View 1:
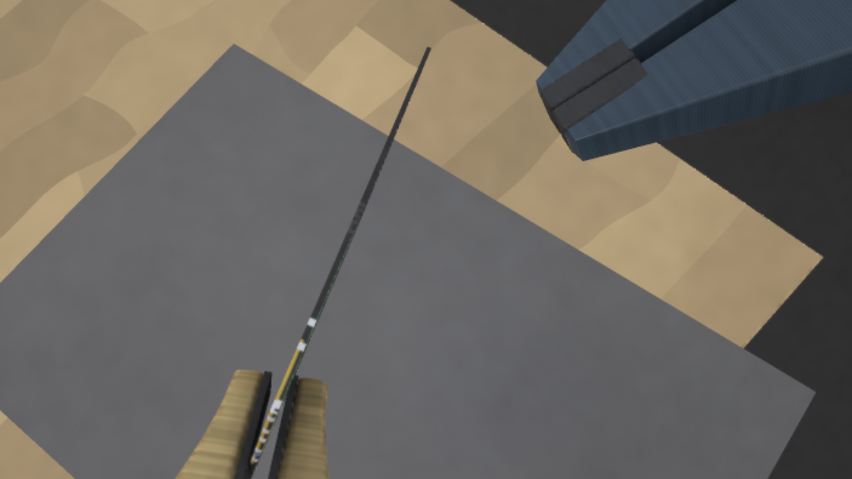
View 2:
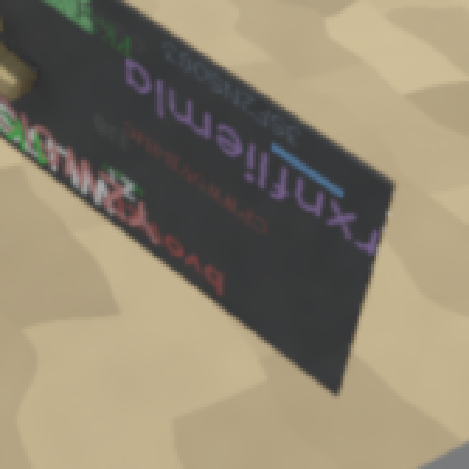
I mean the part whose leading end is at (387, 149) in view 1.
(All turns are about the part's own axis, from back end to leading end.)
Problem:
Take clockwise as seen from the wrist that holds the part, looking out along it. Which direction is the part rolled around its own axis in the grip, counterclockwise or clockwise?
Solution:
clockwise
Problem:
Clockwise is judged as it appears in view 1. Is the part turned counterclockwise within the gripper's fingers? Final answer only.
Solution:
no
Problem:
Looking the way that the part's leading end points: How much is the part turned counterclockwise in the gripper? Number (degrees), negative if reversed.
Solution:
-11
